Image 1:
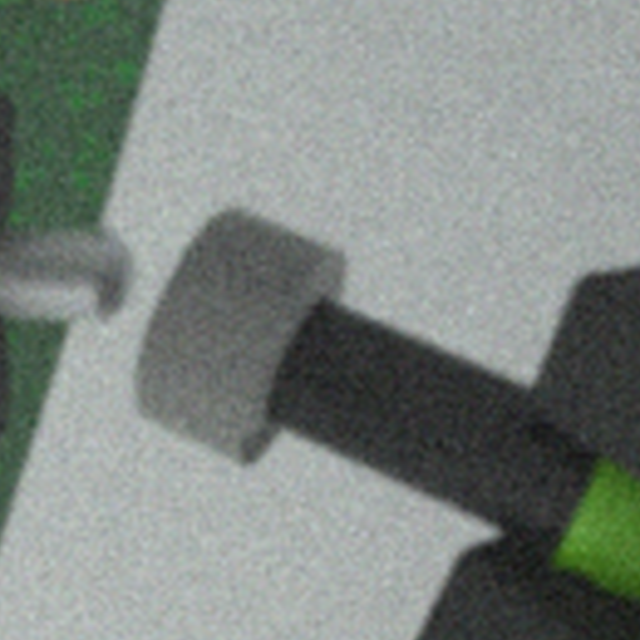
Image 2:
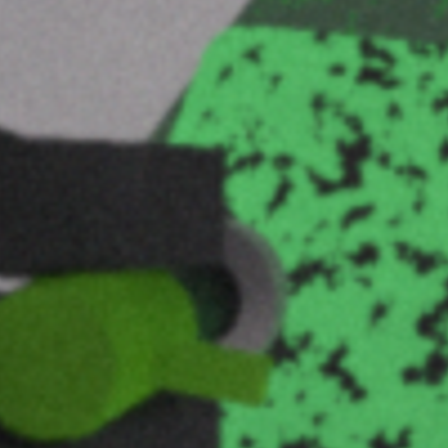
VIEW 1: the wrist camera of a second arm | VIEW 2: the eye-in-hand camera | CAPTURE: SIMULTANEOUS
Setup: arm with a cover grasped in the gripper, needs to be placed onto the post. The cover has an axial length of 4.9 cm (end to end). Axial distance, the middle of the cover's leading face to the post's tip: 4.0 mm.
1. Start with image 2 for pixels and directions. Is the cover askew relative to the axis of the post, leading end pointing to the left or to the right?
Right

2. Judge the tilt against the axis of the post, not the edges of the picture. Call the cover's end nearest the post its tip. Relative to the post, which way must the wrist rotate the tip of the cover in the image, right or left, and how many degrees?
Left, 14 degrees

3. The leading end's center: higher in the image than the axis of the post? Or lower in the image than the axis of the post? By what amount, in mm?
Lower, 3 mm

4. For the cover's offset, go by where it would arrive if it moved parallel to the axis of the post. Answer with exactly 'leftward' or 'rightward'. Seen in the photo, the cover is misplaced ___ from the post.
rightward

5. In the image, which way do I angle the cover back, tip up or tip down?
Tip down

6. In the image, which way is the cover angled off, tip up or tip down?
Tip up
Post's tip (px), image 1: [128, 276]
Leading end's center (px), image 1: [191, 312]
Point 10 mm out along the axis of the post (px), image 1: [276, 285]
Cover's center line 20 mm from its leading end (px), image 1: [457, 432]
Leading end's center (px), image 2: [213, 292]
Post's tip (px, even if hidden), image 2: [195, 272]
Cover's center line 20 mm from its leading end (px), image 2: [162, 313]
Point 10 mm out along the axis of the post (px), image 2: [197, 251]
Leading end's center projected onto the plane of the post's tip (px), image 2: [211, 299]
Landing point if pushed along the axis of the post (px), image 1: [135, 308]

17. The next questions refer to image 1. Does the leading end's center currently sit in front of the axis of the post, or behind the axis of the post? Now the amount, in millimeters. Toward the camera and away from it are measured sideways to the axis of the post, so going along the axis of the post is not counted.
Behind, 3 mm
